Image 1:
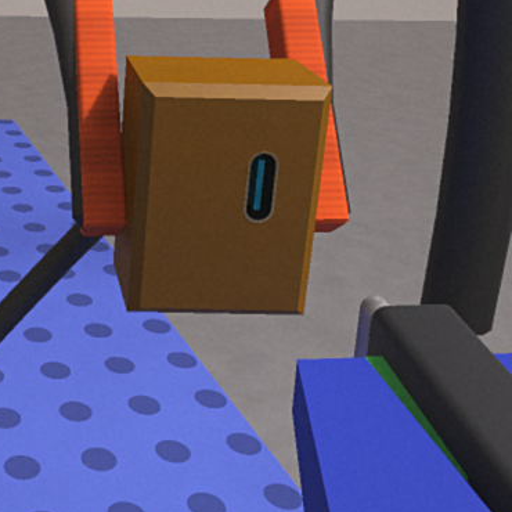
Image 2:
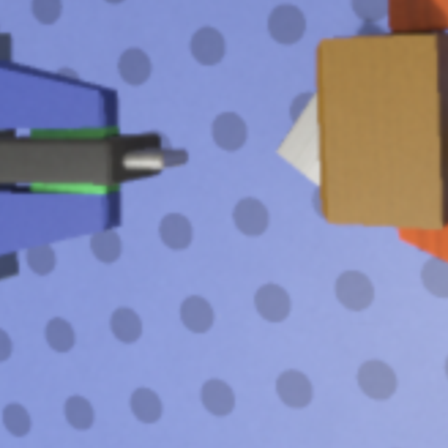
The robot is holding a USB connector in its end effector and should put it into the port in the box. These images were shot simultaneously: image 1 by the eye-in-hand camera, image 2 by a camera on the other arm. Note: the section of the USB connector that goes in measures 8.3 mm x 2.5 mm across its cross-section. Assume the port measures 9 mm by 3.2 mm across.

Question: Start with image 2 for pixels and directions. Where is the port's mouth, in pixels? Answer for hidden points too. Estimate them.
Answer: (346, 148)

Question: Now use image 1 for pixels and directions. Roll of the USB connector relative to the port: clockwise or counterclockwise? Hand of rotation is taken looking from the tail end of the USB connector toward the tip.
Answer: Counterclockwise

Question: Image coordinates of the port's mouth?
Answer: (261, 187)

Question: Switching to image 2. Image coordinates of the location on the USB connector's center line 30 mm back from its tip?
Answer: (22, 157)

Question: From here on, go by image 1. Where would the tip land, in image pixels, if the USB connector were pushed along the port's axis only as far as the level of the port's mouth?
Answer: (278, 213)

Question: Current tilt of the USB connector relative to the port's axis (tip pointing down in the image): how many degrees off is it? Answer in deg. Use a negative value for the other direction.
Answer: -3

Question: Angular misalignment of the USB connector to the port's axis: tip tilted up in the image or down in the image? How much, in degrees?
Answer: Up, 3°

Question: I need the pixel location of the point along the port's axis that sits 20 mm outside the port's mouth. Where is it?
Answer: (315, 257)

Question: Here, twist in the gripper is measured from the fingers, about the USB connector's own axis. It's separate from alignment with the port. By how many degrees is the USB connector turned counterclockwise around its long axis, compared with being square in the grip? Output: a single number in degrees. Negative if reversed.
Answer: 0

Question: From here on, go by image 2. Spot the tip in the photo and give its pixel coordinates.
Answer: (175, 158)

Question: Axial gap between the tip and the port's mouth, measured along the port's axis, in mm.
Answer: 28.9 mm

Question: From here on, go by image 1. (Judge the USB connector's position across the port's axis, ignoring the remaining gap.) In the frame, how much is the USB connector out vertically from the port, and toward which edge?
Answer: 3.5 mm, toward the bottom edge

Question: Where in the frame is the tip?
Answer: (368, 331)

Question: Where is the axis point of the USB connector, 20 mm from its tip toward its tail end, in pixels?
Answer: (476, 483)

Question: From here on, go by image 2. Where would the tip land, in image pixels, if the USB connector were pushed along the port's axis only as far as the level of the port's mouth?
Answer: (354, 162)

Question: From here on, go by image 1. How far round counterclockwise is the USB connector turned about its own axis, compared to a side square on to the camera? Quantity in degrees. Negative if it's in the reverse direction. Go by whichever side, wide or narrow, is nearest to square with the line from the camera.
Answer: -36

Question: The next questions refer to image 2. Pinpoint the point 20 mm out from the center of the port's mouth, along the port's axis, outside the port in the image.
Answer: (217, 146)

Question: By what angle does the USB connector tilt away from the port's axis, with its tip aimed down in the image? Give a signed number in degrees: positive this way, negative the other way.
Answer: 0

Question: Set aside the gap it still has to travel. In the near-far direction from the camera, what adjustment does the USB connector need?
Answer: Move it nearer the camera.

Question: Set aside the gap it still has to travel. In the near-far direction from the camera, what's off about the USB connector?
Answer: It's too far from the camera.

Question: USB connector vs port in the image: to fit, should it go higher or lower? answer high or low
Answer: high

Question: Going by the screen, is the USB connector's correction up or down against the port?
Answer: The correction is up on the screen.
